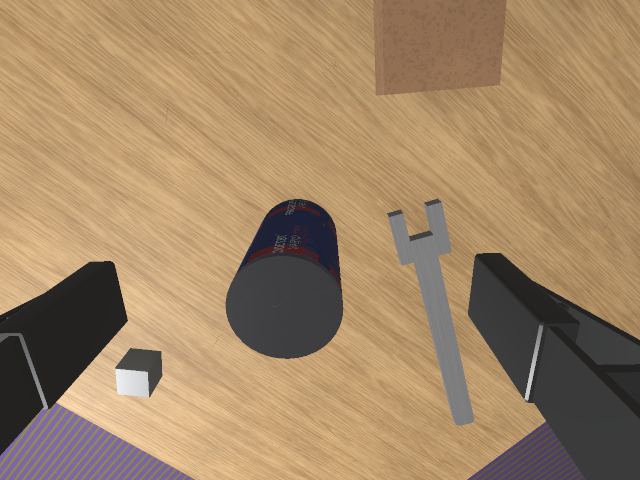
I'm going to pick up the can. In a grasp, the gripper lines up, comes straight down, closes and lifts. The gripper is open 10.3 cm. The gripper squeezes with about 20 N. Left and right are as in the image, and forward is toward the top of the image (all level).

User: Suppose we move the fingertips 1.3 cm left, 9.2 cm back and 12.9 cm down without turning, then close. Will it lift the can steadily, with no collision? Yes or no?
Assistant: No

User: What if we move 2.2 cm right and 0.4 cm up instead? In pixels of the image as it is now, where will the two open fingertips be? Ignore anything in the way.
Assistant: (192, 299) and (555, 292)

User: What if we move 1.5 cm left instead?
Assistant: (72, 292) and (419, 285)

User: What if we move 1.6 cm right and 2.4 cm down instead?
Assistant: (199, 261) and (490, 255)

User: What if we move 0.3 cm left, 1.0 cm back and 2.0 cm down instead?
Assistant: (146, 291) and (435, 285)

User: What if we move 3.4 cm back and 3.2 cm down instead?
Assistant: (176, 329) and (430, 325)

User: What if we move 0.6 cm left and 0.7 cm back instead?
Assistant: (107, 312) and (448, 306)

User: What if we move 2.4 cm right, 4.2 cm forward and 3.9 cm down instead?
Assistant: (224, 133) and (516, 125)
